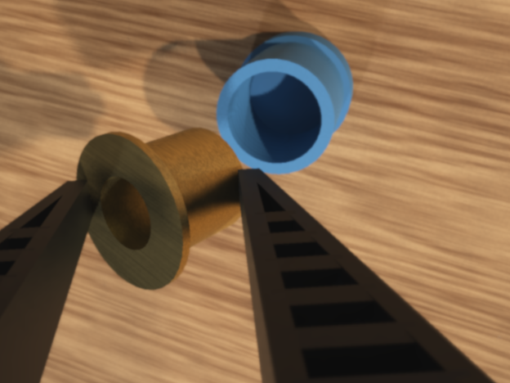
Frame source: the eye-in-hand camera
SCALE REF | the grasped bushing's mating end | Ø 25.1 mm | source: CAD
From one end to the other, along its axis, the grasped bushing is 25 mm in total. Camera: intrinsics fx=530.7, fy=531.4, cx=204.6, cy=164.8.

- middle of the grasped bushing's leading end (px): (205, 178)
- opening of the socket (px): (273, 118)
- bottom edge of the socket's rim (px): (271, 162)
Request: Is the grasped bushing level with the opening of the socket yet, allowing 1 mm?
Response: no
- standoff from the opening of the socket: 0.0281 m
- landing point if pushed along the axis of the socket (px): (237, 140)
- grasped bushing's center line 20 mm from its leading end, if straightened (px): (174, 216)
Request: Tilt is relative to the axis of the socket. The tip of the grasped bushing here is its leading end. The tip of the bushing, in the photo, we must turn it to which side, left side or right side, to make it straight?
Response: left
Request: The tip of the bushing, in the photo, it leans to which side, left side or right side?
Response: right
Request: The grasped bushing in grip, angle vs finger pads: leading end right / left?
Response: right
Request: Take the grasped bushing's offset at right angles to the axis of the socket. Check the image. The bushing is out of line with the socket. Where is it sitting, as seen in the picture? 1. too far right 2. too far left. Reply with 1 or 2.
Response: 2
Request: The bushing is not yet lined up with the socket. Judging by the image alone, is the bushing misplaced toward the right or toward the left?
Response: Toward the left
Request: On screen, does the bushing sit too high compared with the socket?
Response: No
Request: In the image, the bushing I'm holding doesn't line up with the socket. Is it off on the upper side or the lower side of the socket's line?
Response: lower
